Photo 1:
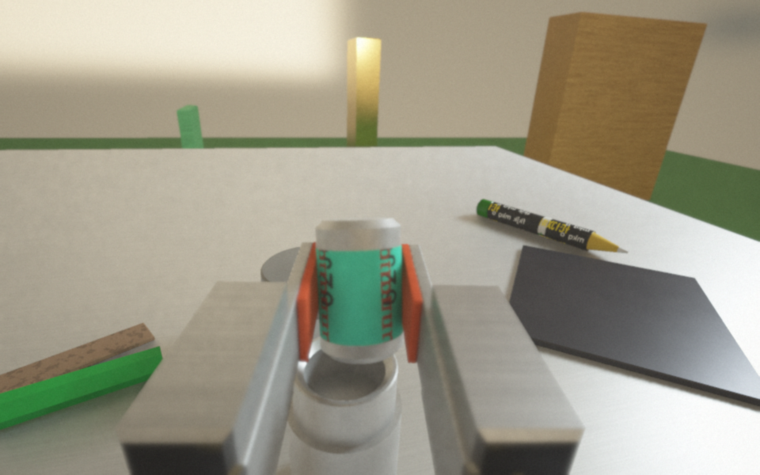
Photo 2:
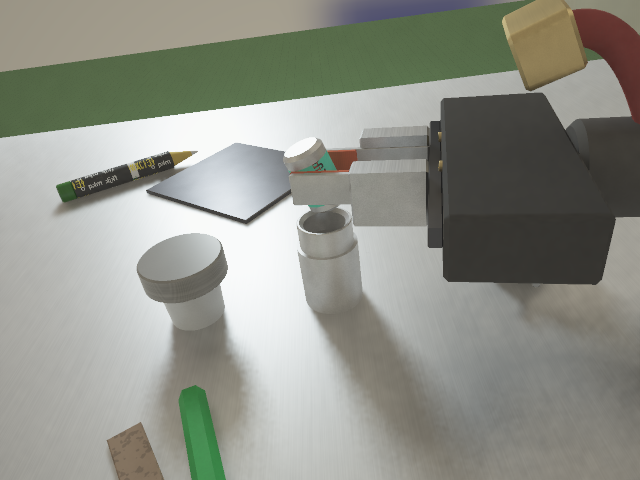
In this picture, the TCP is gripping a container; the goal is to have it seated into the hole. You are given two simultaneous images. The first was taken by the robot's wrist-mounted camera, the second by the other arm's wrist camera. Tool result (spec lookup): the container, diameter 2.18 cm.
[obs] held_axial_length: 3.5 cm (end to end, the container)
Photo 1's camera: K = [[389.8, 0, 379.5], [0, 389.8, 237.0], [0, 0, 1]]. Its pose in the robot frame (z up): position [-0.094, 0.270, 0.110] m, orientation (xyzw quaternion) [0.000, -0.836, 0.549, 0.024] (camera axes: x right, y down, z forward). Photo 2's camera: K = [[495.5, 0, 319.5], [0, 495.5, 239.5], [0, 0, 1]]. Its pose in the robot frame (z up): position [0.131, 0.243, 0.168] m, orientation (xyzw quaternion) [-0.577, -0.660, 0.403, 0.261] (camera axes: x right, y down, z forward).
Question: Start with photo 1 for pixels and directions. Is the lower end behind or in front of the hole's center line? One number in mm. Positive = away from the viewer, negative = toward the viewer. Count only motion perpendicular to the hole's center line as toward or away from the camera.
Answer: -3.5
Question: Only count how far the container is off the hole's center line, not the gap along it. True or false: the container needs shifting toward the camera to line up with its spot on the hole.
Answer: False
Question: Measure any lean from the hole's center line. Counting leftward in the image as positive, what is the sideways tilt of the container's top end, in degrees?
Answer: 2.9°
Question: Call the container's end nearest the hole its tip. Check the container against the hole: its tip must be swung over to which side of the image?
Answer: Left
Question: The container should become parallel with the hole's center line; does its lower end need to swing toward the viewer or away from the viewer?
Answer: away
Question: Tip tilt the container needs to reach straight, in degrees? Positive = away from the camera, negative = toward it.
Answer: +18.5°
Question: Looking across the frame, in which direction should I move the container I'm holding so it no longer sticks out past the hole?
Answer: To the left.
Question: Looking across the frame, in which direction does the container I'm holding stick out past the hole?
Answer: To the right.
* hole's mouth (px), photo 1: [345, 363]
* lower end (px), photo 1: [362, 350]
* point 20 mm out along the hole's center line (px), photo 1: [345, 302]
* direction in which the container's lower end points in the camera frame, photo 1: [0.03, 1.00, 0.09]
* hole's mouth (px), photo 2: [323, 219]
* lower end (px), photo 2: [330, 202]
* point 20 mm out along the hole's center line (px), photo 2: [319, 186]
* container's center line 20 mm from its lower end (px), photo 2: [313, 171]
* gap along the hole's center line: 7.6 mm
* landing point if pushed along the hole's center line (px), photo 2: [331, 215]
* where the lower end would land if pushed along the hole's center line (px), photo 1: [361, 372]
